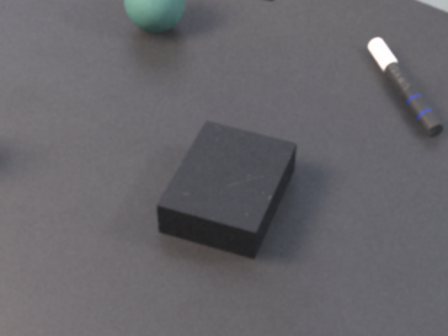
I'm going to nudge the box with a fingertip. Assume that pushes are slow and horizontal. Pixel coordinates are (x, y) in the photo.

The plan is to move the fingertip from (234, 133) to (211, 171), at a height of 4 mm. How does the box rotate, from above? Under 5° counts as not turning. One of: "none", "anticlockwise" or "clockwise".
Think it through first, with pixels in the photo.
In the photo, it goes mostly down.
The center of mass is at (229, 187). Projected to the push's height, it's at (229, 197).
The push's line passes left of the center of mass.
Pushing down, left of the center of mass, turns it counterclockwise.
Answer: anticlockwise
